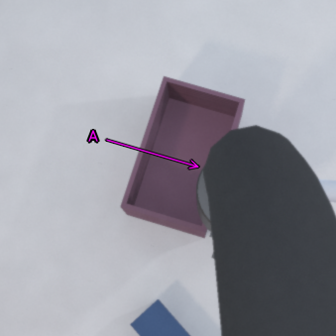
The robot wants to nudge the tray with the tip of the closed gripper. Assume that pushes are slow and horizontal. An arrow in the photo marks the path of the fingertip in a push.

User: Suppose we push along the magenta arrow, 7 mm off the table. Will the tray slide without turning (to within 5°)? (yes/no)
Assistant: yes
